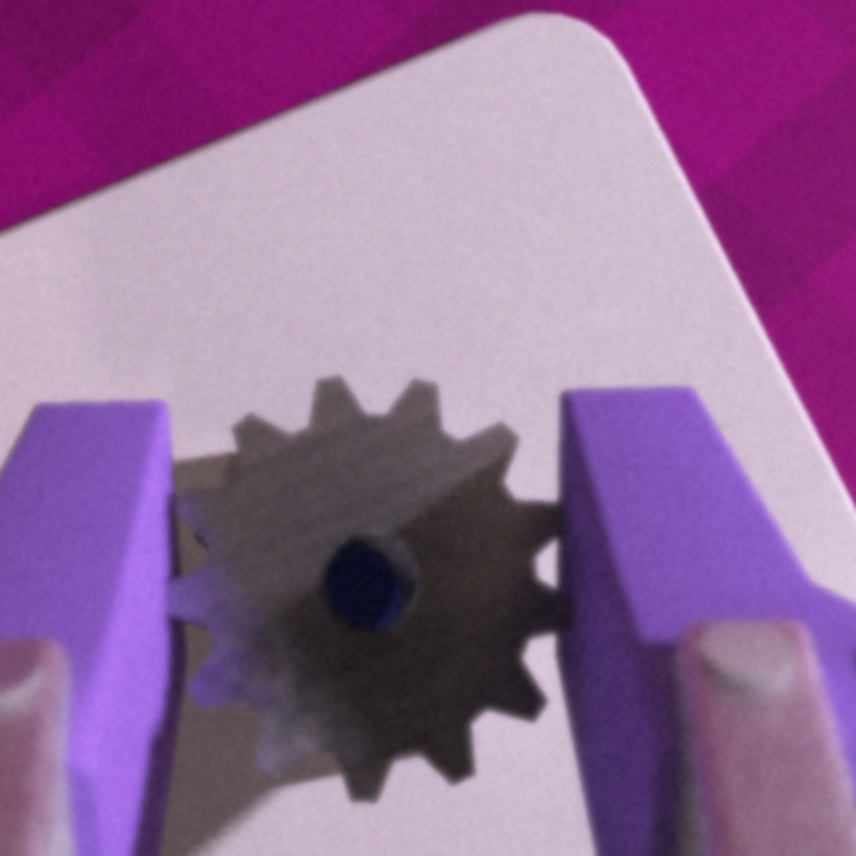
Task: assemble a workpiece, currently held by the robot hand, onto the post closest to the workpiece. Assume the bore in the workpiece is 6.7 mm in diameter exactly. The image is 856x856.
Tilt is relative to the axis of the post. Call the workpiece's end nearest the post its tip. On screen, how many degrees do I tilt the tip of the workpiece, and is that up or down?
3°, down

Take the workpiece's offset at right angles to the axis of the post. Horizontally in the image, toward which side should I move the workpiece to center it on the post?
The left.
